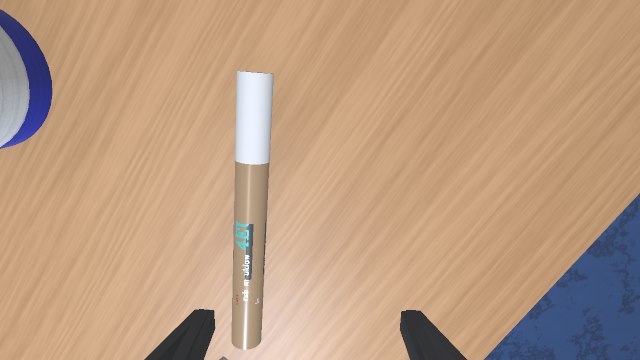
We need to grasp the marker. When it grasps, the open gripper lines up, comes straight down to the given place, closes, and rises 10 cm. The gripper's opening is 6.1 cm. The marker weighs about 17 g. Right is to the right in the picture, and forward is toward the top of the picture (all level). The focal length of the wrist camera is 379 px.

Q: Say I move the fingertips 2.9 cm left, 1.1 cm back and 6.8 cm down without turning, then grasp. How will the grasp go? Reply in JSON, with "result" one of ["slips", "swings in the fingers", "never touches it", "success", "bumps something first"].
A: {"result": "success"}
